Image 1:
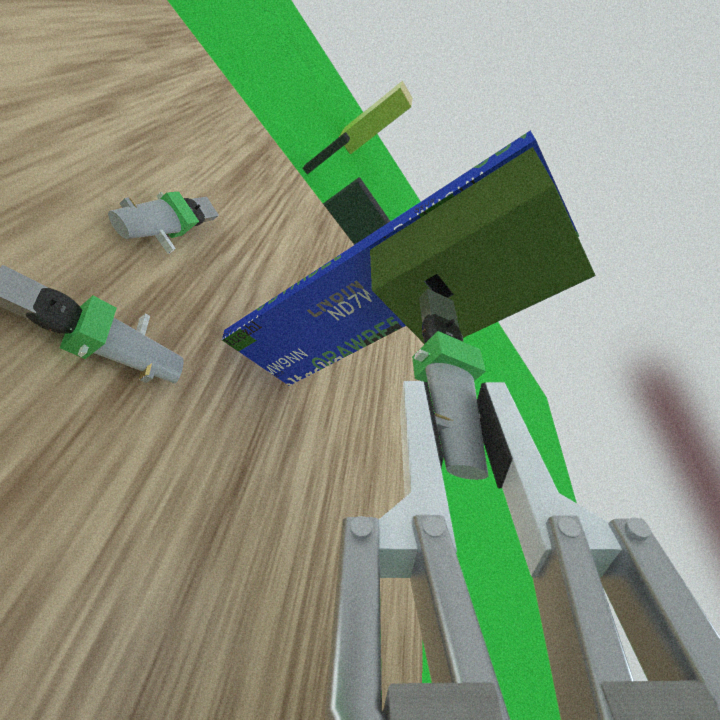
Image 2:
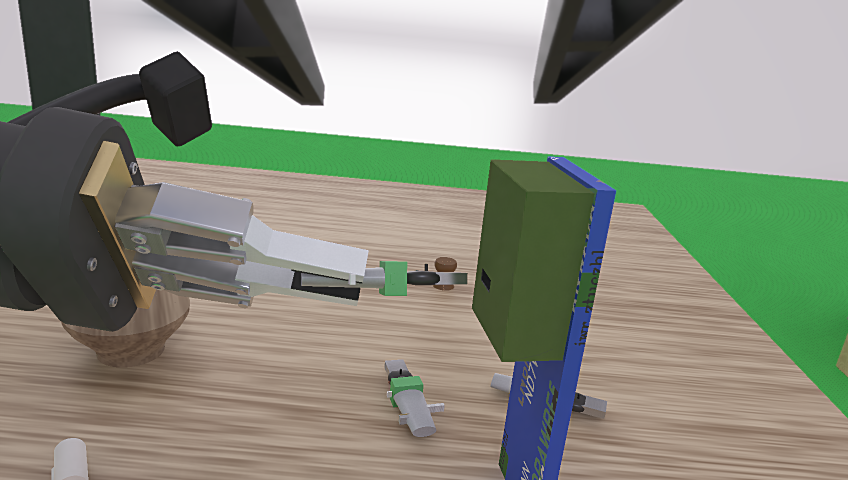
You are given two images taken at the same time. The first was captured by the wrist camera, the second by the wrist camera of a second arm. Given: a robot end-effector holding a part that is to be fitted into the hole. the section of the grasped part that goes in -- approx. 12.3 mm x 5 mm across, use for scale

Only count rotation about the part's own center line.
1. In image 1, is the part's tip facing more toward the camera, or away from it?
Away
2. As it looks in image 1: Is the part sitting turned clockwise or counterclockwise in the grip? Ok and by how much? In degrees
28° clockwise
